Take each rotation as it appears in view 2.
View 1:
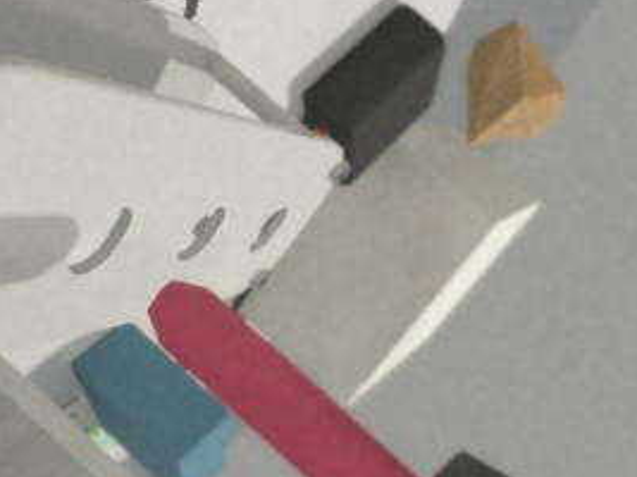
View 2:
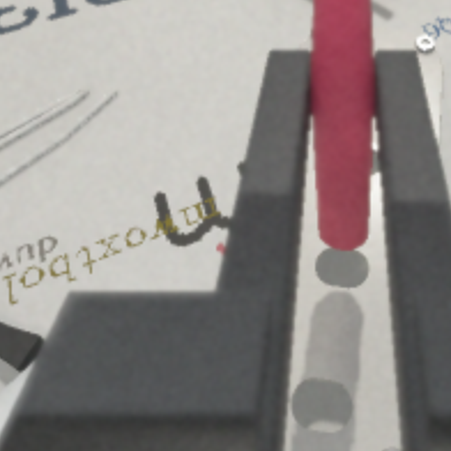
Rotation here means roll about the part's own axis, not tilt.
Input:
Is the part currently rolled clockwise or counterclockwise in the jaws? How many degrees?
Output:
Clockwise, 5.0 degrees
